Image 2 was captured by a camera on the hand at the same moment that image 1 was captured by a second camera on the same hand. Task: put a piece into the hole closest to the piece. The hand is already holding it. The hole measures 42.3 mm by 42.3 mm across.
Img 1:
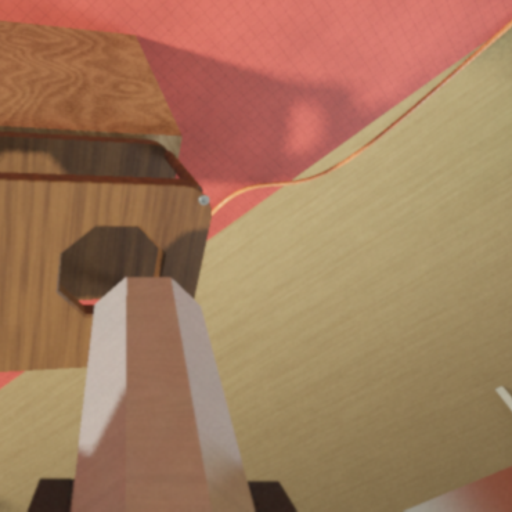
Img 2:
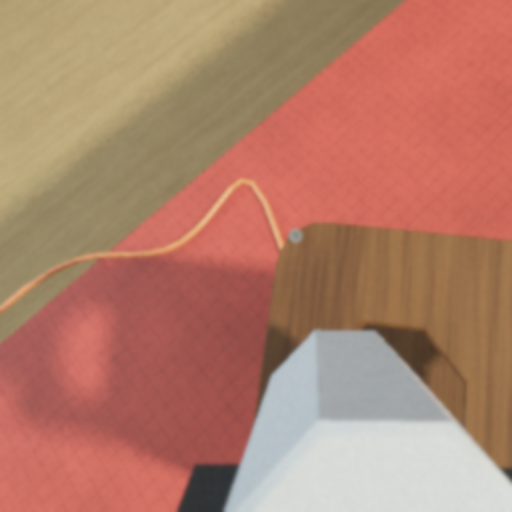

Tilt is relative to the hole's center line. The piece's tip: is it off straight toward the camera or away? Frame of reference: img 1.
Away, by 10°.
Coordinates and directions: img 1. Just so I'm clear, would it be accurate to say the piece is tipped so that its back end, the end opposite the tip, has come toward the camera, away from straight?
Yes
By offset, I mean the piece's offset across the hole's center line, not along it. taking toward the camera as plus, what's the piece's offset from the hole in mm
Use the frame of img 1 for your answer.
-2.9 mm
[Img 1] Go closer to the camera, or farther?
Closer.
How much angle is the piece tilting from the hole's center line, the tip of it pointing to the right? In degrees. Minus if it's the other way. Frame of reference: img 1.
10
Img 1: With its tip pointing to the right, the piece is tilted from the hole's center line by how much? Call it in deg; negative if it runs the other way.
10
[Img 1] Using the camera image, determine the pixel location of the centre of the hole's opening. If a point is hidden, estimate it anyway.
[111, 272]
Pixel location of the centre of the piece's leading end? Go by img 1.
[147, 322]
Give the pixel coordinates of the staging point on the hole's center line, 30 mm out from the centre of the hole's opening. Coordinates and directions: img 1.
[126, 320]
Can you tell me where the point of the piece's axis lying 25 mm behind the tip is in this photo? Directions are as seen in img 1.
[150, 368]
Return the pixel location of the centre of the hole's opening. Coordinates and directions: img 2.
[387, 405]
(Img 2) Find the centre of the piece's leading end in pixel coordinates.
[344, 409]
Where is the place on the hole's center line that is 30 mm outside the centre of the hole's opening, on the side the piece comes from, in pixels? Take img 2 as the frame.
[373, 414]
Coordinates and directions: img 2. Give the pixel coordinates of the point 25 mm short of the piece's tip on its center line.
[350, 433]
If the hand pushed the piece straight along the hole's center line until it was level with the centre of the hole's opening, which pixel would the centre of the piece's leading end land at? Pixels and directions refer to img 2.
[363, 401]
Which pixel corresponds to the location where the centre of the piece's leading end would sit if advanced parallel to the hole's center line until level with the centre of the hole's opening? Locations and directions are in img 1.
[128, 272]
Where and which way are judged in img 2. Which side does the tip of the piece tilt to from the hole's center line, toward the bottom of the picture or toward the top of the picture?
Up
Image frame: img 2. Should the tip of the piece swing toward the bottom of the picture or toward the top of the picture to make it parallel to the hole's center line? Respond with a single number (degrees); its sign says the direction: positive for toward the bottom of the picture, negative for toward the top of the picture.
7
